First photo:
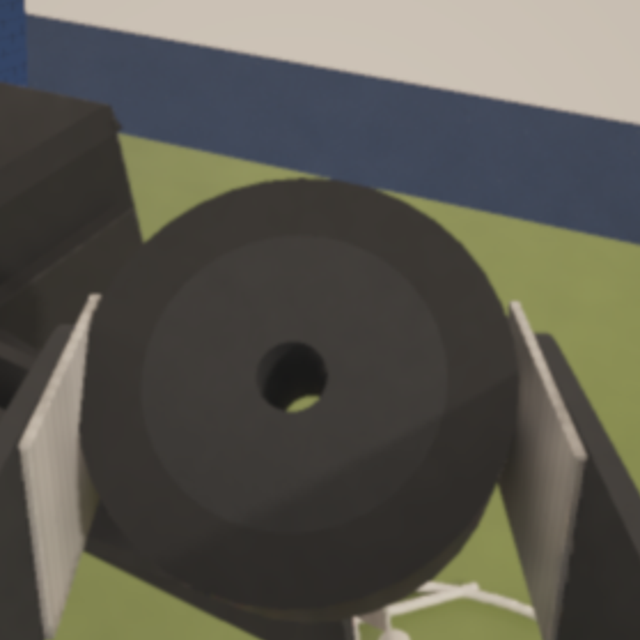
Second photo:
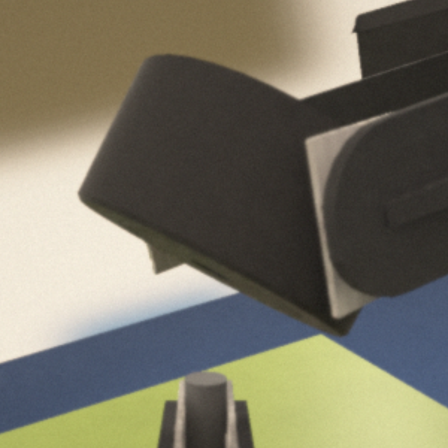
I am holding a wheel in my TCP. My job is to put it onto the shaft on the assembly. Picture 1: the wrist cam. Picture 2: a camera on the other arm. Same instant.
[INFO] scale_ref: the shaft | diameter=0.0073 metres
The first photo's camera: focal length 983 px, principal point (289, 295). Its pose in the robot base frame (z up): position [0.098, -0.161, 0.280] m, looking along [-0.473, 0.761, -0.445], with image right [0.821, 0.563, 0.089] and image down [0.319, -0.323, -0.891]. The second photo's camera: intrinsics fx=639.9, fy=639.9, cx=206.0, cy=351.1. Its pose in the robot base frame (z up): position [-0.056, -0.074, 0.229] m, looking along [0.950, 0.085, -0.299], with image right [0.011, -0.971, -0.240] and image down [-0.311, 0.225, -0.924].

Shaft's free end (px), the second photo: (205, 378)
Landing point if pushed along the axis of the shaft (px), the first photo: (314, 521)
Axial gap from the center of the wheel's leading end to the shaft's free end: 1.9 cm
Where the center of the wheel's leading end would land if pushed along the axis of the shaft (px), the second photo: (210, 381)
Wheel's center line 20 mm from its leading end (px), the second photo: (269, 158)
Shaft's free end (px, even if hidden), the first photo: (328, 522)
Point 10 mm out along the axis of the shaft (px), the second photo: (205, 321)
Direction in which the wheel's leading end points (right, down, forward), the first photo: [0.12, 0.37, 0.92]
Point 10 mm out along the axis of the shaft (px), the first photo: (327, 473)
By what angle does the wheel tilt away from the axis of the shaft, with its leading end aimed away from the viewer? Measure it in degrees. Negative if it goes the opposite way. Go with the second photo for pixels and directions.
-13
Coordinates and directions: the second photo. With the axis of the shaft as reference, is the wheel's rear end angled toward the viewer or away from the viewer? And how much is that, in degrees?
Away, 13 deg
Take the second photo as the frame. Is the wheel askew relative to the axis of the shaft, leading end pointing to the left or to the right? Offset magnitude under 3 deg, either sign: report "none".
Left
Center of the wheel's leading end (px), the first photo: (312, 426)
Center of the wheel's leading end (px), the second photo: (211, 270)
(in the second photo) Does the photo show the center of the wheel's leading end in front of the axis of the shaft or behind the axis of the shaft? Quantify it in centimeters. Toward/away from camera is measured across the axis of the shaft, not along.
In front, 0.2 cm
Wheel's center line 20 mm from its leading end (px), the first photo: (293, 381)
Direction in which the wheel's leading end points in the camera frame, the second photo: [-0.46, 0.89, 0.06]
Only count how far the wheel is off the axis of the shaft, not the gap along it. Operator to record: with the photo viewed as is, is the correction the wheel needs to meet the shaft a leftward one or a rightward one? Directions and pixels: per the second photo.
Leftward
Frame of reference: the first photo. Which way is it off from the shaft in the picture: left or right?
Left
